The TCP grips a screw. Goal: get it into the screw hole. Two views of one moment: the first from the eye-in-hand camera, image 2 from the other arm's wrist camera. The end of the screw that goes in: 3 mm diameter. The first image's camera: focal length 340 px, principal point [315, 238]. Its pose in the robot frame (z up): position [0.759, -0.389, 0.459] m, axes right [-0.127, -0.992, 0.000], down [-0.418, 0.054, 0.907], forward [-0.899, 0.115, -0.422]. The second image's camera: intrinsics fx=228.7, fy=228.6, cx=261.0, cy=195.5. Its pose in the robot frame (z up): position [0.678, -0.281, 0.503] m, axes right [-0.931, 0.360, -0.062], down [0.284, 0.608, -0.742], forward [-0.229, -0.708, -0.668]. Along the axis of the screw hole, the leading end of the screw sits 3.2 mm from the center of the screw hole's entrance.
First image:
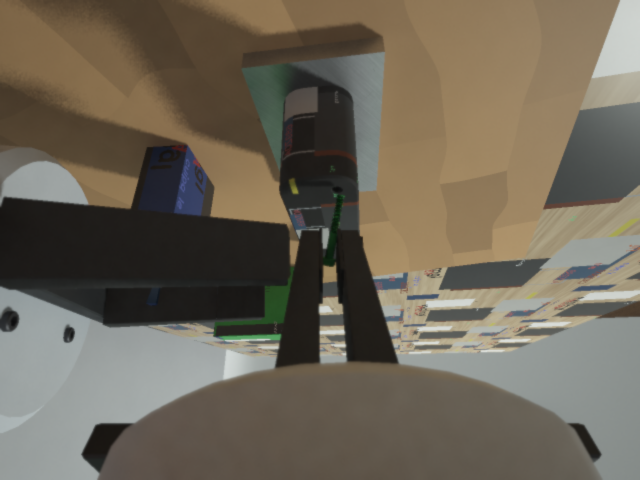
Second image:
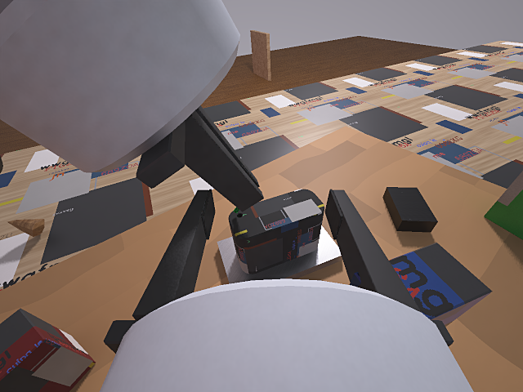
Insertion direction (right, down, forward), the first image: [0.00, -0.91, 0.42]
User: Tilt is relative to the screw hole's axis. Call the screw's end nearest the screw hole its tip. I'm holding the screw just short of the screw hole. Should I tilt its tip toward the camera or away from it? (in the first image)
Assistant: Away from the camera.
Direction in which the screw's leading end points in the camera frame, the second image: [-0.50, 0.62, 0.61]
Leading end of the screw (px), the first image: [340, 195]
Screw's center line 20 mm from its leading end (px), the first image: [329, 253]
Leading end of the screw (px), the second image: [235, 211]
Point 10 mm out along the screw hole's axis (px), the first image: [337, 215]
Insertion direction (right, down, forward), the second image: [0.06, 0.74, 0.67]
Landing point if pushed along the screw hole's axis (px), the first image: [340, 186]
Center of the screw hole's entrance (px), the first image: [336, 190]
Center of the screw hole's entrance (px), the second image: [239, 215]
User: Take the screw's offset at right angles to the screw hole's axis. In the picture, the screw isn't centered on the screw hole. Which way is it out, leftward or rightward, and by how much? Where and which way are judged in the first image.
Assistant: Rightward, 1.2 mm
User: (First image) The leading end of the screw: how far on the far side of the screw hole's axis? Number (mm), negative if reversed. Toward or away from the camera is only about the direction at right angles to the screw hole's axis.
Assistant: -1.8
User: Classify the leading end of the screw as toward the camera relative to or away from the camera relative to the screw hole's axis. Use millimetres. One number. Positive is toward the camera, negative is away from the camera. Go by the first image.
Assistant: 1.8
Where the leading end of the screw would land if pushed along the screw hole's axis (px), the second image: [236, 214]
